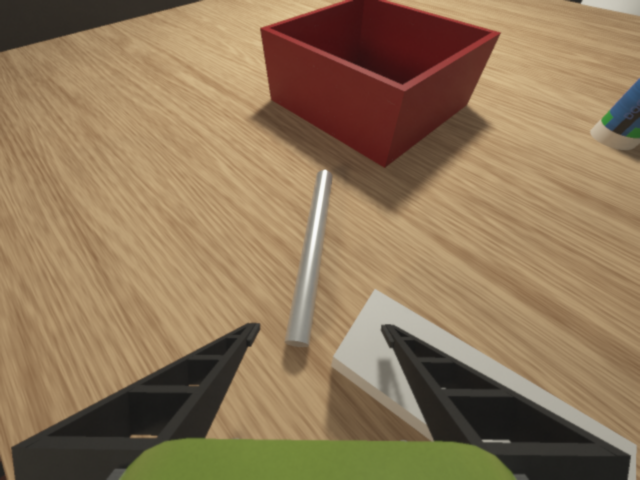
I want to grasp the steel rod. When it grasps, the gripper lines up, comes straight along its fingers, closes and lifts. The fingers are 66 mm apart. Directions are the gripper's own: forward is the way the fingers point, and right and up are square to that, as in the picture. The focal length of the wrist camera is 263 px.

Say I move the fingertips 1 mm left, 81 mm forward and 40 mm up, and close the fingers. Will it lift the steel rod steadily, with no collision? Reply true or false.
true

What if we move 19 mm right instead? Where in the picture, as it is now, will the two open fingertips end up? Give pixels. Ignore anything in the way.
(295, 326) and (415, 327)

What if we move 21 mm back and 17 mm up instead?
(249, 310) and (391, 311)
